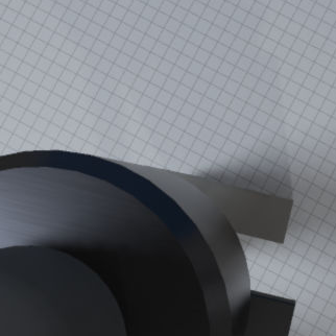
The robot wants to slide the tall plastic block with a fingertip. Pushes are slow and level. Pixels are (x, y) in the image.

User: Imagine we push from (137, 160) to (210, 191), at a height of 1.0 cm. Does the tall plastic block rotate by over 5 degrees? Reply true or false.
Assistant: false
